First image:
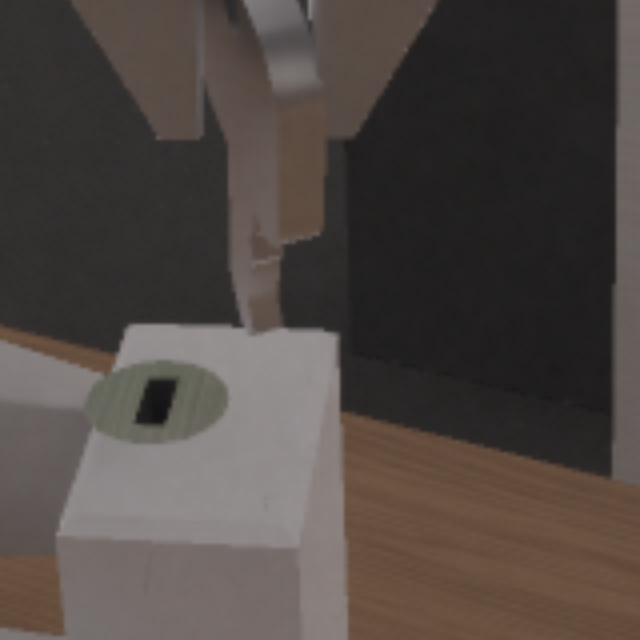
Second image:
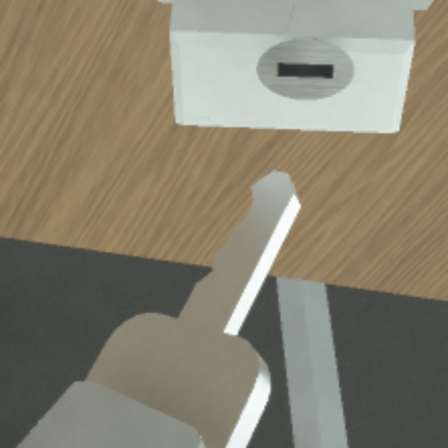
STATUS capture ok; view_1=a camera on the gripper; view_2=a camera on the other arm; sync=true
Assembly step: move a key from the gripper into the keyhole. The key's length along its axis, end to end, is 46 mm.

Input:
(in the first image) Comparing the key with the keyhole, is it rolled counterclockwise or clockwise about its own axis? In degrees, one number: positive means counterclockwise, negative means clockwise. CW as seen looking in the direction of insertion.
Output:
24
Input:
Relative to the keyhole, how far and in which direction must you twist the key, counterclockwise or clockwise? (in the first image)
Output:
Twist it 24° clockwise.
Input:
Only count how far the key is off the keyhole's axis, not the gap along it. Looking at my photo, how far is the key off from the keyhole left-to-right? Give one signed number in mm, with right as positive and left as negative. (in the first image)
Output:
+10 mm
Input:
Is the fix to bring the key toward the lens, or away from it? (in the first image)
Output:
Away from the lens, 4 mm.
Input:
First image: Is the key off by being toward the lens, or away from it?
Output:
Toward the lens, 4 mm.
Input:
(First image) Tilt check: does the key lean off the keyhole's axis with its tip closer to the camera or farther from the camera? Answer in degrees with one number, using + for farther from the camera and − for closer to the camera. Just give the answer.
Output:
24
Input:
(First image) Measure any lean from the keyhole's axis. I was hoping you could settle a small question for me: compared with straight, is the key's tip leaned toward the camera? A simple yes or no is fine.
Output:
No
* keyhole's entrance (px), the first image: (156, 401)
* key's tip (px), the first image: (257, 321)
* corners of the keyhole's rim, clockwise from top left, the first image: (148, 377), (179, 378), (165, 426), (133, 425)
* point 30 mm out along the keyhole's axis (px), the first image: (134, 110)
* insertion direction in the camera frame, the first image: [0.05, 0.91, 0.42]
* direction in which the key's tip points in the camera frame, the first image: [0.01, 0.66, 0.75]
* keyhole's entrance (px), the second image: (305, 70)
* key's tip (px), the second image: (283, 177)
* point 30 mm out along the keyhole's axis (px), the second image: (302, 271)
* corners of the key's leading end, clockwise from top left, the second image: (273, 170), (287, 173), (294, 184), (280, 181)
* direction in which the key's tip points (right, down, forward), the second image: [0.42, -0.71, 0.57]
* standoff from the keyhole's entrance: 11 mm
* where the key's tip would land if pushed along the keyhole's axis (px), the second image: (285, 114)
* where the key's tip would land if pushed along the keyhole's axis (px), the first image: (263, 420)
